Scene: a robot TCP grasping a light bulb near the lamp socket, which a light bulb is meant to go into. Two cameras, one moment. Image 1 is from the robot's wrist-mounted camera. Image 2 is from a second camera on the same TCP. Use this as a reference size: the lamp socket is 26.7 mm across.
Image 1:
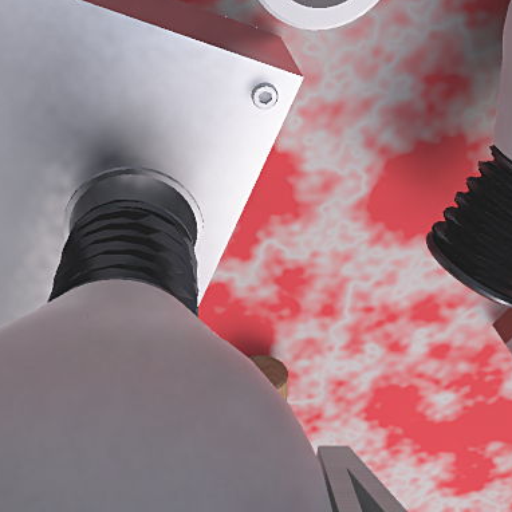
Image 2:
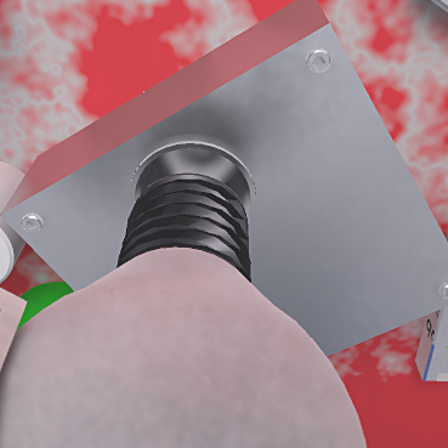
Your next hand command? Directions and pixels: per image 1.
It's lined up and straight, so guide it straight in.
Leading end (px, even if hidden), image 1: (130, 253)
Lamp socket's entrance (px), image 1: (133, 231)
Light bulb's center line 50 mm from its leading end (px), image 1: (104, 479)
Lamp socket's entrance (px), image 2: (192, 199)
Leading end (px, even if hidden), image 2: (189, 221)
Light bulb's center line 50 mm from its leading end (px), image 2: (165, 428)
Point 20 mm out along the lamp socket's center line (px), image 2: (186, 254)
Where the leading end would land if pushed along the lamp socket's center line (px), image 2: (192, 200)
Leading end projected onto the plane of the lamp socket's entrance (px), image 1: (133, 230)

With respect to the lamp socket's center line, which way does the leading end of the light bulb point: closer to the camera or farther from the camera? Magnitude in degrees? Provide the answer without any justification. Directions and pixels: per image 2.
0°
